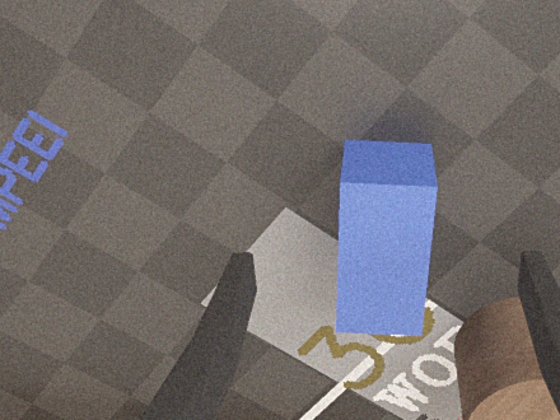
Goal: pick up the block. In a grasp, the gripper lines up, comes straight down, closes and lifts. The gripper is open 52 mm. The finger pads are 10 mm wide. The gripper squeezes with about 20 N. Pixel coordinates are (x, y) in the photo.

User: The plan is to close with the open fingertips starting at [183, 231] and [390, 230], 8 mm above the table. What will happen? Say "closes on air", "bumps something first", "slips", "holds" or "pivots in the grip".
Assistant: bumps something first
